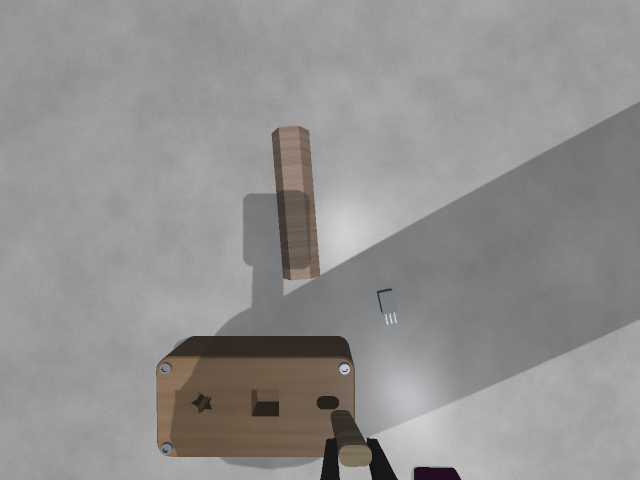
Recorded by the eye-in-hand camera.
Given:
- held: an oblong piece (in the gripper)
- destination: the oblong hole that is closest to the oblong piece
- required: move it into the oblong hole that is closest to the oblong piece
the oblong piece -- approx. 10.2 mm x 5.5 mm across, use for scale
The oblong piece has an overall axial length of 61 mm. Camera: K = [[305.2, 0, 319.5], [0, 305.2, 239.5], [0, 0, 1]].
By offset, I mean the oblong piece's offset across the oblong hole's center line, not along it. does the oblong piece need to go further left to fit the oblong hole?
yes
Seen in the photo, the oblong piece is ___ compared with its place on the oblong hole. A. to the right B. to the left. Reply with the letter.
A
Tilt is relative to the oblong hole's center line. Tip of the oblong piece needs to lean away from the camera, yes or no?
No
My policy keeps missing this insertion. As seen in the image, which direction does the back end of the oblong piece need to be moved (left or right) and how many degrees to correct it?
Left, 2 degrees
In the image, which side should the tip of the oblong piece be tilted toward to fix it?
Right
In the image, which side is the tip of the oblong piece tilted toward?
Left
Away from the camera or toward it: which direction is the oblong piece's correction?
Toward the camera.
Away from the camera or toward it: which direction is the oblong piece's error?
Away from the camera.
